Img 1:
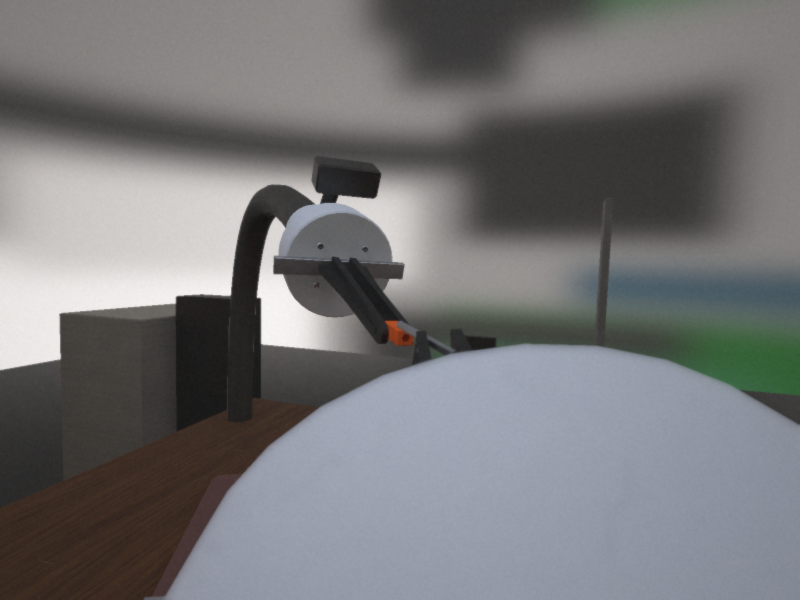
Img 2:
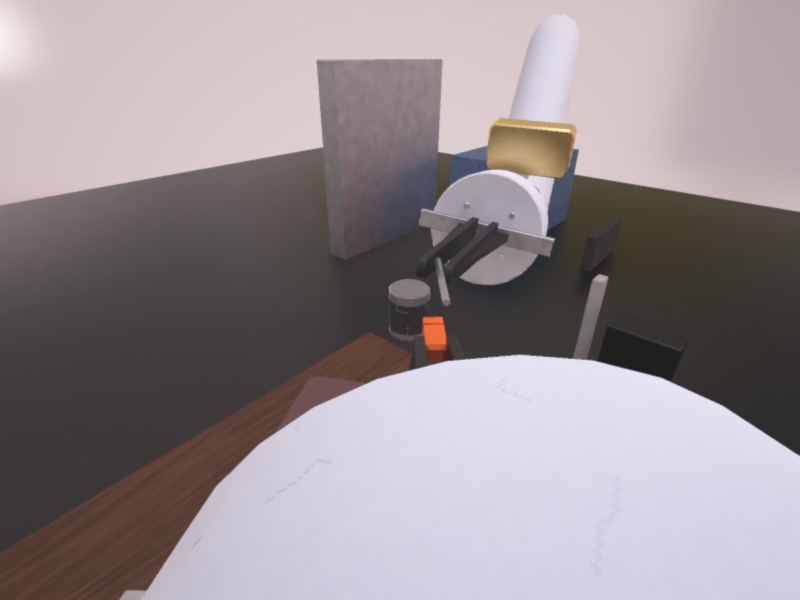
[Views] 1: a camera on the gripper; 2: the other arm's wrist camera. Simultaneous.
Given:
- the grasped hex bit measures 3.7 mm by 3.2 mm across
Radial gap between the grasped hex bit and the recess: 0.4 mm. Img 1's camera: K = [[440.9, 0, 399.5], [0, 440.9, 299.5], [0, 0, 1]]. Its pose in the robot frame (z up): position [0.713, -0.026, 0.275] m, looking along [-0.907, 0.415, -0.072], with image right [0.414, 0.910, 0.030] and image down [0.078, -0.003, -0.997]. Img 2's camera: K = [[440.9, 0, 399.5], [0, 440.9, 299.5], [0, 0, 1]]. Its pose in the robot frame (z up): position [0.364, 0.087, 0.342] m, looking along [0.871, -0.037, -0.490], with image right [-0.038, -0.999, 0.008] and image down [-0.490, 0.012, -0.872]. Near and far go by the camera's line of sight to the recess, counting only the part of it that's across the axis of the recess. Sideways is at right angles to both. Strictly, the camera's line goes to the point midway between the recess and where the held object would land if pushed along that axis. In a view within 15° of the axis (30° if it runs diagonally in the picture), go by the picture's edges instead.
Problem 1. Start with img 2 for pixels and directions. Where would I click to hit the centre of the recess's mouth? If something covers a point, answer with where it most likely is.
(432, 325)

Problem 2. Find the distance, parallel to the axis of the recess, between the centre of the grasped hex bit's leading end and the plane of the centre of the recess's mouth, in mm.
5 mm

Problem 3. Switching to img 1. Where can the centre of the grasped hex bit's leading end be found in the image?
(399, 324)

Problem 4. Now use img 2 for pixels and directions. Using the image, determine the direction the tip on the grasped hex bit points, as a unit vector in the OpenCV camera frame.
[-0.01, 0.42, -0.91]

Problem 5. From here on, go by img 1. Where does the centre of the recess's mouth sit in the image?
(405, 338)

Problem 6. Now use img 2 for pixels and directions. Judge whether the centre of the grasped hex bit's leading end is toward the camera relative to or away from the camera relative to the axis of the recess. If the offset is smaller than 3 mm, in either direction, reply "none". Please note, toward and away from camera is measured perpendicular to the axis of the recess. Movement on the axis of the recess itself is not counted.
toward

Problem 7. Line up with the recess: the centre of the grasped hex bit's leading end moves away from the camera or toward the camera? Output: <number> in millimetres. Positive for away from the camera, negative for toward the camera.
7

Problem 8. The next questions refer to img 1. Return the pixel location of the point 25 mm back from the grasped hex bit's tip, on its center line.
(421, 336)

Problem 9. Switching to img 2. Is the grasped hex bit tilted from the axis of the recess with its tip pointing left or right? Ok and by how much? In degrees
0 degrees

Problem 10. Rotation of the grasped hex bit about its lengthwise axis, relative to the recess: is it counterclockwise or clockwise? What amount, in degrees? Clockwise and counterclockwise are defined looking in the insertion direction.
Hard to tell from this view: somewhere between 5 degrees counterclockwise and 35 degrees counterclockwise. I'd look again from closer, or from another side.

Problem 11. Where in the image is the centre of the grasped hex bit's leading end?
(446, 302)

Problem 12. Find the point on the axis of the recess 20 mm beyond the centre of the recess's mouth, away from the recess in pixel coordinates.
(429, 304)

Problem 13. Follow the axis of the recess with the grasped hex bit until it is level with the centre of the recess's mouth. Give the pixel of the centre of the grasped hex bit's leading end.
(447, 308)

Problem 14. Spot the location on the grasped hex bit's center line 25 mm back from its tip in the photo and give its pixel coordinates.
(441, 280)

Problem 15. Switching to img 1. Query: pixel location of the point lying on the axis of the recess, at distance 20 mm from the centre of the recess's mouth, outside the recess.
(423, 348)

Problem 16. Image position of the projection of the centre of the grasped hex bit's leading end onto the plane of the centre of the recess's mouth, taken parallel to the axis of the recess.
(395, 322)
